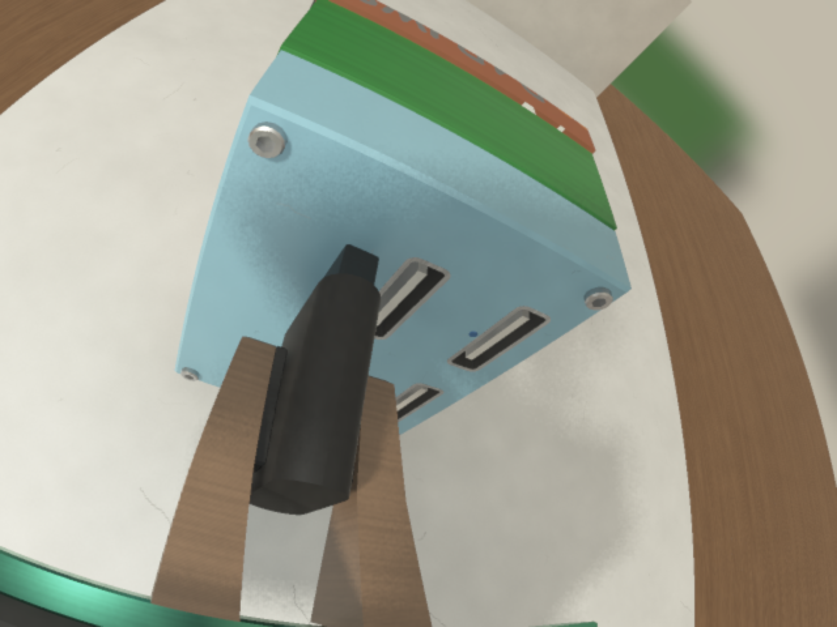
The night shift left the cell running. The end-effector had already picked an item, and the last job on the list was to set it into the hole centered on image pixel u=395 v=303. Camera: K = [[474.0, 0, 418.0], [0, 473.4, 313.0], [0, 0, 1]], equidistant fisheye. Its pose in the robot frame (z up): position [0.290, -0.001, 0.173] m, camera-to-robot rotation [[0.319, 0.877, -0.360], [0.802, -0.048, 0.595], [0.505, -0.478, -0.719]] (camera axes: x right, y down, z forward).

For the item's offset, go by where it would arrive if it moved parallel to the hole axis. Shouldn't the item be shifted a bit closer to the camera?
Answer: No

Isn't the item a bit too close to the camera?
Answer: Yes

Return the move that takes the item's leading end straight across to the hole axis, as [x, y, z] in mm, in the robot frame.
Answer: [5.9, 12.3, 0.5]

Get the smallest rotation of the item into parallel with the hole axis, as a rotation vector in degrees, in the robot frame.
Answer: [0, -1, 2]
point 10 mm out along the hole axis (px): (391, 342)
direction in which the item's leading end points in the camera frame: [0.09, -0.81, 0.58]
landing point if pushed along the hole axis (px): (337, 282)

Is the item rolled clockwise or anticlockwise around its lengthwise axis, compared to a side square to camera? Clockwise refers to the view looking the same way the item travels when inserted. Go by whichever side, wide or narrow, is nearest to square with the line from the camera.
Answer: clockwise

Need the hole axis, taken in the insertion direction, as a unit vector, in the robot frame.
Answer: [-0.90, 0.43, 0.00]

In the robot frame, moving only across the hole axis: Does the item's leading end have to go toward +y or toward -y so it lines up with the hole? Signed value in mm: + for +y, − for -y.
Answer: 12.3
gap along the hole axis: 1.5 mm
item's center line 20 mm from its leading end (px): (315, 373)
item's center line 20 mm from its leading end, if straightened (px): (319, 373)

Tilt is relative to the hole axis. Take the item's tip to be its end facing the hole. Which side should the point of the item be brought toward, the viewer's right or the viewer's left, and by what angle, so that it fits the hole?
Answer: The viewer's left, 2°
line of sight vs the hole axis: 54°
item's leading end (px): (335, 287)
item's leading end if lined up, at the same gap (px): (395, 308)
